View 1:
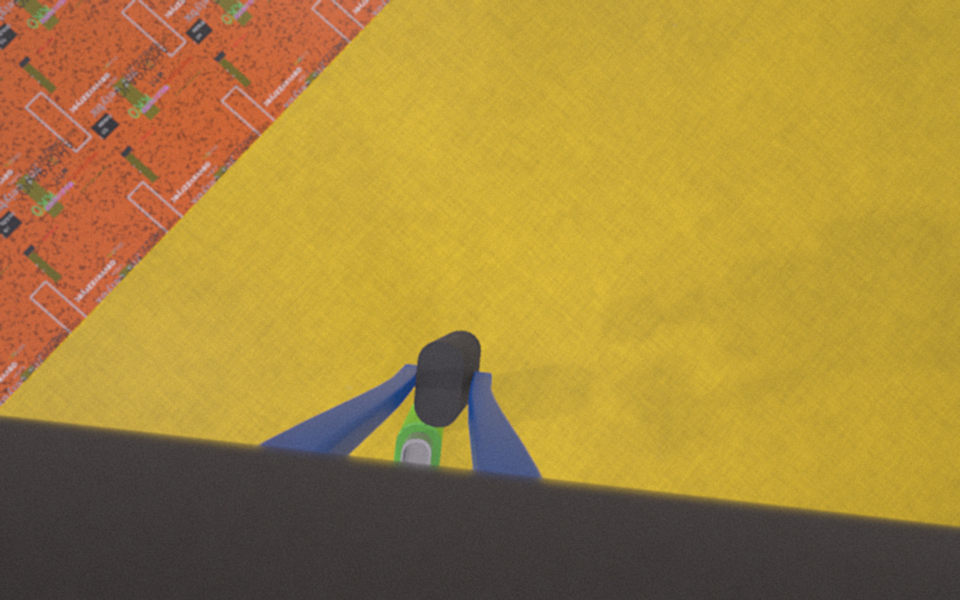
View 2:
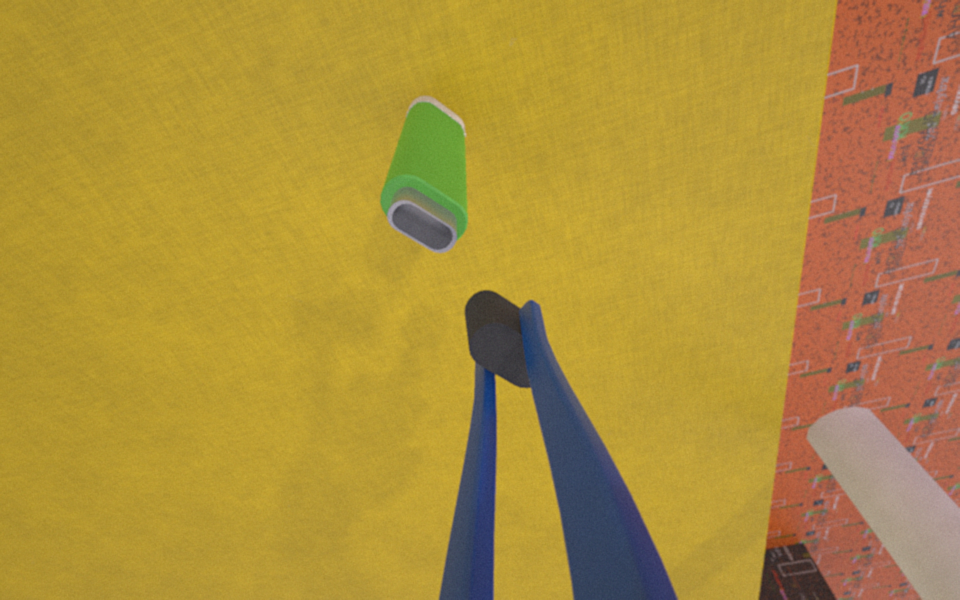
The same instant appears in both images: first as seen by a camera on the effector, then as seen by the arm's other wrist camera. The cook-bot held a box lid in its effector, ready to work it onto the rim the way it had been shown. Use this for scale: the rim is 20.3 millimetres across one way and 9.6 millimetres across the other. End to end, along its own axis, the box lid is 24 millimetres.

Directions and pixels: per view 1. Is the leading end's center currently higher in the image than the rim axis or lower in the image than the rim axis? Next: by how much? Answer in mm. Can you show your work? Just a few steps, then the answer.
Leading end at (460, 366), rim at (414, 470)
Gap along the axis ≈ 3.8 mm
Pushed straight on, it lands at (459, 365)
Its miss has a component of 104.4 px up in the image
Scale that way ≈ 3.07 px/mm
Offset = 104.4 / 3.07 = 34.0 mm
Answer: 34.0 mm higher

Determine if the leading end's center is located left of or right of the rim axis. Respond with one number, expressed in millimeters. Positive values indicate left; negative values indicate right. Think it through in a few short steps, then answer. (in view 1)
Leading end at (460, 366), rim at (414, 470)
Gap along the axis ≈ 3.8 mm
Pushed straight on, it lands at (459, 365)
Its miss has a component of 45.2 px right
Scale that way ≈ 3.05 px/mm
Offset = 45.2 / 3.05 = 14.8 mm
Answer: -14.8

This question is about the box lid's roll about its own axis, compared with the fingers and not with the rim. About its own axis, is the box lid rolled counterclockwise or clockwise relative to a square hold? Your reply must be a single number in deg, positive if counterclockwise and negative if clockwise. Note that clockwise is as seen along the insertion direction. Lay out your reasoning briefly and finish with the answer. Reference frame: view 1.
Across its leading end, its midline runs from (440, 363) to (479, 369)
Square in the fingers, that would run from (440, 363) to (479, 369)
So it's rolled about 0°
Answer: 0

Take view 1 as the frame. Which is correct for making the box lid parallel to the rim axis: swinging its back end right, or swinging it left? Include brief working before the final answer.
Leading end at (460, 366)
20 mm back along its center line: (442, 381)
If it were straight, that would be at (460, 374)
The difference has a component of 18.0 px left
At about 3.59 px/mm, that's 18.0 / 3.59 = 5.0 mm
Its back end leans asin(5.0 / 20) = 14° that way, so its leading end points right
Answer: right

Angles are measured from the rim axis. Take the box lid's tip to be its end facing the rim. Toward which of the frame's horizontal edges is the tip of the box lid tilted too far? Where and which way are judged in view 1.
Toward the top edge

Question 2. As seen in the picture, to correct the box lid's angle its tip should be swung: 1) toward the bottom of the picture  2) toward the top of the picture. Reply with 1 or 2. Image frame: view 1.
1

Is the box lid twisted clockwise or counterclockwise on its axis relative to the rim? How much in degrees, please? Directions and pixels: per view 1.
0°
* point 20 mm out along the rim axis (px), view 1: (407, 494)
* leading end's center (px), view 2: (499, 318)
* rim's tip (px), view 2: (422, 227)
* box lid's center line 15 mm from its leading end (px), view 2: (506, 340)
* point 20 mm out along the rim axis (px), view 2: (417, 267)
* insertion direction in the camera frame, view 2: [-0.04, -0.60, 0.80]
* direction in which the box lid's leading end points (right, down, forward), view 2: [-0.08, -0.37, 0.93]
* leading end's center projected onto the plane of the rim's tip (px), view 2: (499, 311)

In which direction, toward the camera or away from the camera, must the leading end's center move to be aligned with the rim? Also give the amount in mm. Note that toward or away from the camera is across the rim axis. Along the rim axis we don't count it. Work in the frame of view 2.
29.8 mm toward

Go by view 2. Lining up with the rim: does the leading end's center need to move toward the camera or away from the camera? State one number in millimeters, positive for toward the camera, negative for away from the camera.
+29.8
